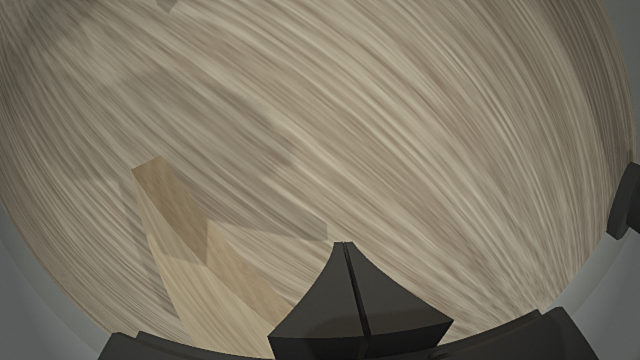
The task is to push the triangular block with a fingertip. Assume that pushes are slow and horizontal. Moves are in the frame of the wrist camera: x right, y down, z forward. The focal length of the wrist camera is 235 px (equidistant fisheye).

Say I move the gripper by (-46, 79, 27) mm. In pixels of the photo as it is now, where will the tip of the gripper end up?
(262, 348)

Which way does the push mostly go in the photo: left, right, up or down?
down

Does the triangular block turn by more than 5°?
Yes.
